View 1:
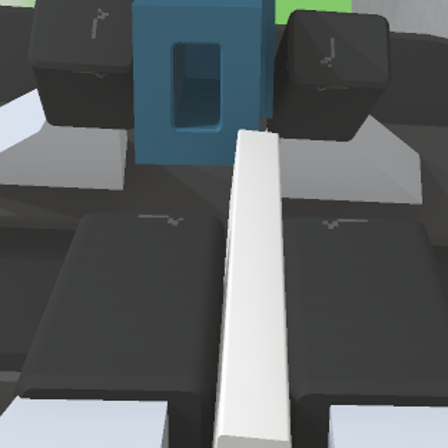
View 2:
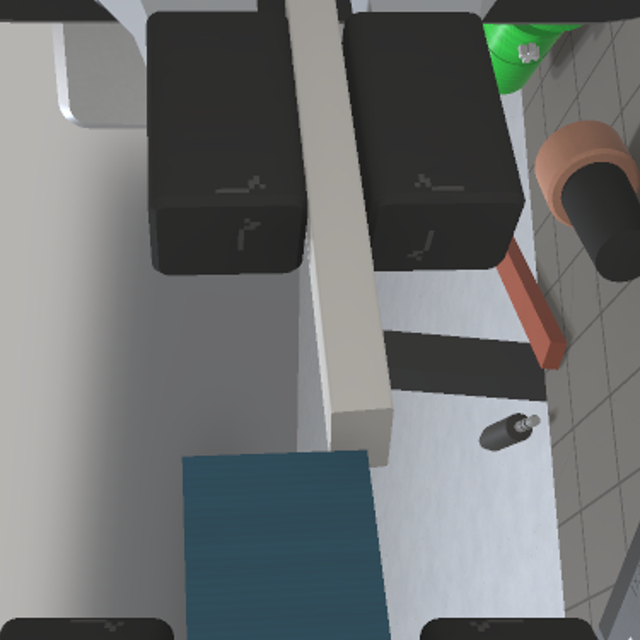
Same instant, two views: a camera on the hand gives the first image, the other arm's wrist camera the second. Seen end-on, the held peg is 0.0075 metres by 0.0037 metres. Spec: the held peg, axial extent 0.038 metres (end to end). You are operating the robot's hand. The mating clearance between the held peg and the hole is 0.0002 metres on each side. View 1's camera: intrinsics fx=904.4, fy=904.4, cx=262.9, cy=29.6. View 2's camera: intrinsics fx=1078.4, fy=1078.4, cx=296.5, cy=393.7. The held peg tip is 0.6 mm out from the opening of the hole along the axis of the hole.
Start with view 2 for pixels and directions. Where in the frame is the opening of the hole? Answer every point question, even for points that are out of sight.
(269, 506)
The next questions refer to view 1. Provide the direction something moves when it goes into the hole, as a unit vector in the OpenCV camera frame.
[0.00, -0.30, 0.96]
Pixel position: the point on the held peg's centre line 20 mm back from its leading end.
(251, 296)
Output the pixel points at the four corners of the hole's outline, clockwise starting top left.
(172, 44), (220, 45), (219, 130), (173, 129)
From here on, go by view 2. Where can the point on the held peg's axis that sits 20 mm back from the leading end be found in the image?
(330, 191)
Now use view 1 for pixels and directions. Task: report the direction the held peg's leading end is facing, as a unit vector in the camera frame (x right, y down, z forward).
[0.00, -0.30, 0.96]
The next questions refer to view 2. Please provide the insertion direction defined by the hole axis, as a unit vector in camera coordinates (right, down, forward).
[0.08, 0.86, -0.51]
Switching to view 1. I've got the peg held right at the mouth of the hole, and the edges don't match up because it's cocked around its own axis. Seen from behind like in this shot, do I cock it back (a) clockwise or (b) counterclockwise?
b
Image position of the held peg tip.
(254, 169)
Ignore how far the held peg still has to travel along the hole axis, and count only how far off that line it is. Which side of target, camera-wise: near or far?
Far.
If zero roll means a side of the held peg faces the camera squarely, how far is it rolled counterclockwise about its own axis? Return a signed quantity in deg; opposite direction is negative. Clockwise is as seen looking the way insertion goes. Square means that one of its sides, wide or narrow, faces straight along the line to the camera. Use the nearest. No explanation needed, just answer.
-5
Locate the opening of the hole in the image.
(196, 87)
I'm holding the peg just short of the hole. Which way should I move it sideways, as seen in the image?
Left.
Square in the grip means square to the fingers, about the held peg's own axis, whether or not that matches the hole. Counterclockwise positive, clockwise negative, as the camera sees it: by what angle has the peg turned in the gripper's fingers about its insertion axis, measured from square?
-5°
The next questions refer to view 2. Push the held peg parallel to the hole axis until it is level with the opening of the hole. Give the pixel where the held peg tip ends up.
(361, 449)
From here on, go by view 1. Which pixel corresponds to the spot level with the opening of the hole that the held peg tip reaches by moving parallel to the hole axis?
(254, 166)
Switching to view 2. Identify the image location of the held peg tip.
(360, 440)
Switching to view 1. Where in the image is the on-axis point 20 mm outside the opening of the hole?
(175, 193)
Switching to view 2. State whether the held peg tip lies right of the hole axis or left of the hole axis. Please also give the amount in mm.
6.2 mm right
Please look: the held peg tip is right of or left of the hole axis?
right
